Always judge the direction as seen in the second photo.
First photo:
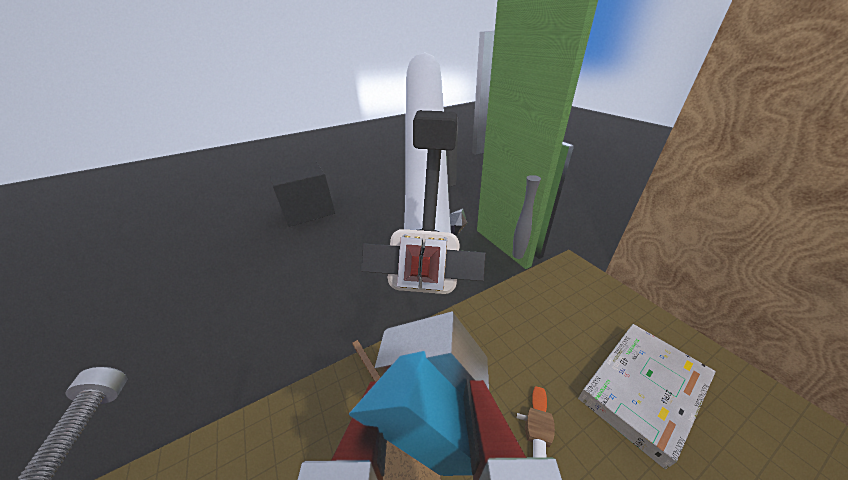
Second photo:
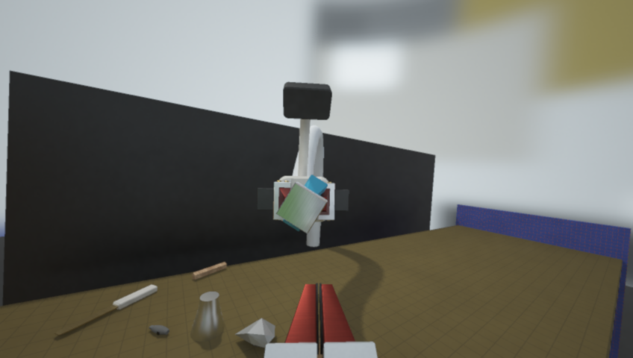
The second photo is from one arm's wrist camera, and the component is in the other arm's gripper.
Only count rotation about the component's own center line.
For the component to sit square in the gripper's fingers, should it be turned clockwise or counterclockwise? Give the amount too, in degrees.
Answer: 30 deg counterclockwise
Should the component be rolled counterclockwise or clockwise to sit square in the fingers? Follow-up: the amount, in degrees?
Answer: 30 deg counterclockwise
